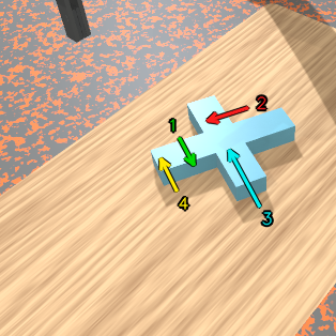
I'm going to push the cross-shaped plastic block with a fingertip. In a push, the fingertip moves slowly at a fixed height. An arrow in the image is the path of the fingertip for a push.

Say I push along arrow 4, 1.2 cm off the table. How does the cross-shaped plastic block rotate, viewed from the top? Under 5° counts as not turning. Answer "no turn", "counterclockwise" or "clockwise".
clockwise
